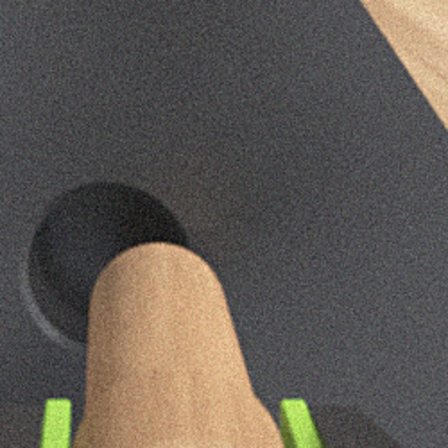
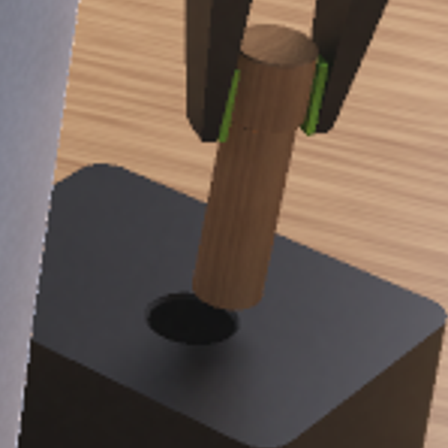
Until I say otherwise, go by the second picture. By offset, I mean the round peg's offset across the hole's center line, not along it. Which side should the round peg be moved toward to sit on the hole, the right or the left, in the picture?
left
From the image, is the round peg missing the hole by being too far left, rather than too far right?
No
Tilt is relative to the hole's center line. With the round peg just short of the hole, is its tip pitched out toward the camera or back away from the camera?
Back away from the camera
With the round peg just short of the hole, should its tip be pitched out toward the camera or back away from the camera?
Out toward the camera
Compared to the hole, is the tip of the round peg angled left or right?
Left.
